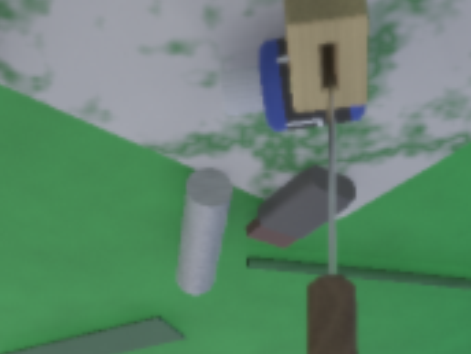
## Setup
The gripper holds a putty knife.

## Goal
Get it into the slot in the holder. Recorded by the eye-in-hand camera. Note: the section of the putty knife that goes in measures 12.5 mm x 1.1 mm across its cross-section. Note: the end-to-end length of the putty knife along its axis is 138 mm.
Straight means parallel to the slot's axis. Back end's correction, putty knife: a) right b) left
a

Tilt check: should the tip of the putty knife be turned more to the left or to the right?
left

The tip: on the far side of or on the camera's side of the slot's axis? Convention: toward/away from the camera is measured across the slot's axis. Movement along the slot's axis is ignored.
Far side

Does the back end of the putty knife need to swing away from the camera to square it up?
No

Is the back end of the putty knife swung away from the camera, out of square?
Yes
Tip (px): [331, 85]
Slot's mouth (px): [329, 68]
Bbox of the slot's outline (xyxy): [321, 44, 336, 90]
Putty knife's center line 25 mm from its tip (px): [332, 183]
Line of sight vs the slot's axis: 50°
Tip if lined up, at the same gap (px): [329, 69]
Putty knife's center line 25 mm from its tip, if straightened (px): [341, 178]
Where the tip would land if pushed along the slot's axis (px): [331, 84]
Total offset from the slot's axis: 5.3 mm
